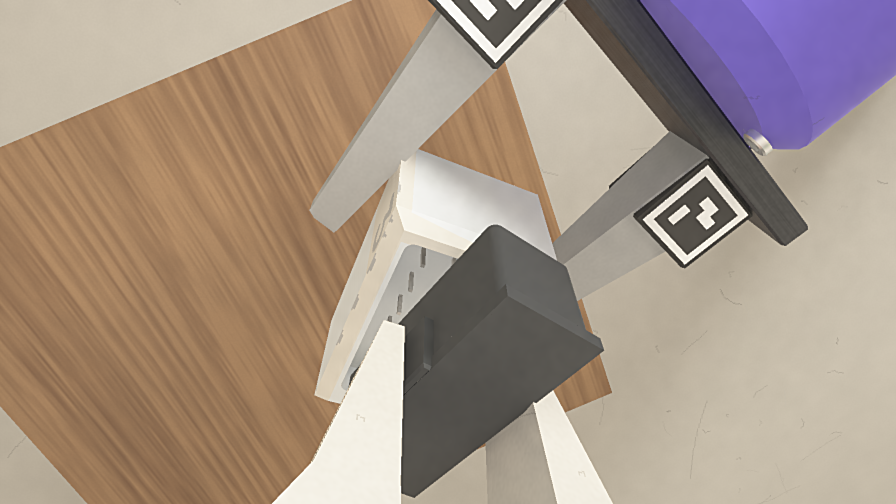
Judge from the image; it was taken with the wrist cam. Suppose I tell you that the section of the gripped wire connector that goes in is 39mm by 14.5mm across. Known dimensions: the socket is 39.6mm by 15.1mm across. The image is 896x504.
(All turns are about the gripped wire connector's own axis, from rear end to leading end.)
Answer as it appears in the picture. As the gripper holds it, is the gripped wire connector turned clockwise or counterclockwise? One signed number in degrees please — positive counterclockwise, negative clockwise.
-11.6
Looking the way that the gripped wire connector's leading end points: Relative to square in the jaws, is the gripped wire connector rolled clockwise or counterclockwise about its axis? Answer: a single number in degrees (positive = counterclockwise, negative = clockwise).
-11.6
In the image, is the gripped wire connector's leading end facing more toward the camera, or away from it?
away
